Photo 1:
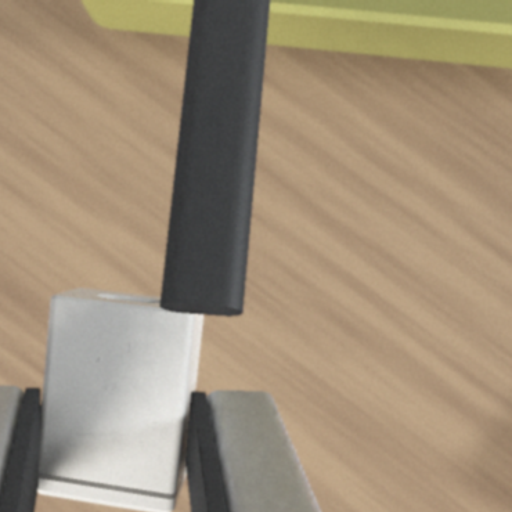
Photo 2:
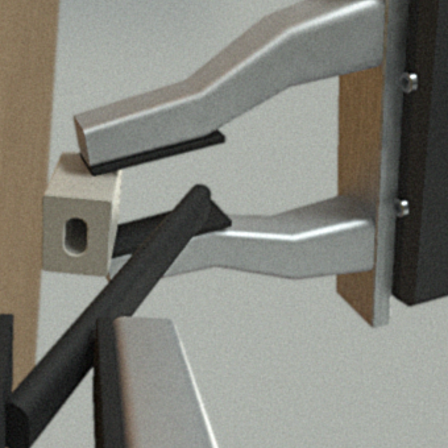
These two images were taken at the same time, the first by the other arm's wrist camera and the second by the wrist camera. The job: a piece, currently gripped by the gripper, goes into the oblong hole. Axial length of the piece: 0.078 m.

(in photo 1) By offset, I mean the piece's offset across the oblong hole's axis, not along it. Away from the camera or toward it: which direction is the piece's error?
Toward the camera.
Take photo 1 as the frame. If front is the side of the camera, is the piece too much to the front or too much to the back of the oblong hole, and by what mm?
Too much to the front, 28.4 mm.
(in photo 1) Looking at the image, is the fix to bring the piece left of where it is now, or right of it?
The fix is to bring it left.
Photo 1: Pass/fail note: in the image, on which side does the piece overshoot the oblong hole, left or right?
Right
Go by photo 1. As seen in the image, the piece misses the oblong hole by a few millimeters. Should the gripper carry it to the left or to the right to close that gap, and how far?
To the left, 8.7 mm
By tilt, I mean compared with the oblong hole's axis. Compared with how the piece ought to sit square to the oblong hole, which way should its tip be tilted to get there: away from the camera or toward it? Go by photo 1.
Away from the camera
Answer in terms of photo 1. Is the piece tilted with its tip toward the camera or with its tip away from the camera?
It's tilted 19° with its tip toward the camera.
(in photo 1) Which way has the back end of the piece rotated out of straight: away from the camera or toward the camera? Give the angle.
Away from the camera, 19°
